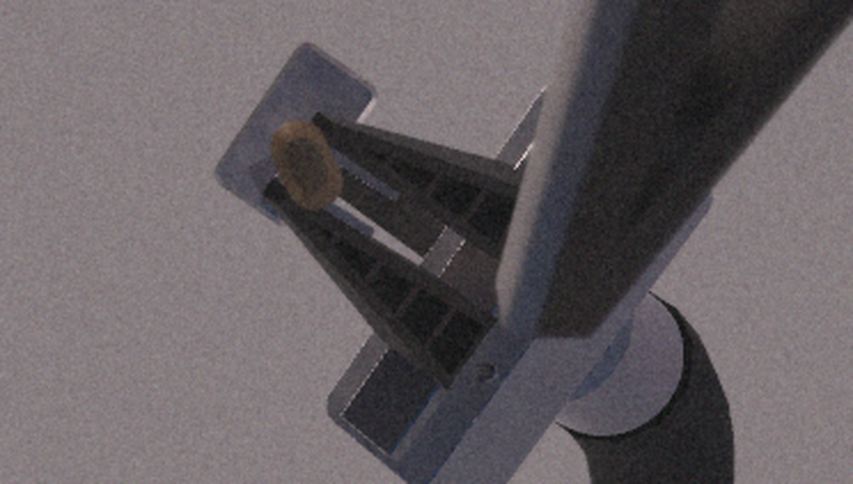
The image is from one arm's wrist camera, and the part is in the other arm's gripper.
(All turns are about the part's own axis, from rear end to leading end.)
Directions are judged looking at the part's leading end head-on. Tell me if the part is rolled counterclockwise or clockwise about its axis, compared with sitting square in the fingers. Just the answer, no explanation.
clockwise
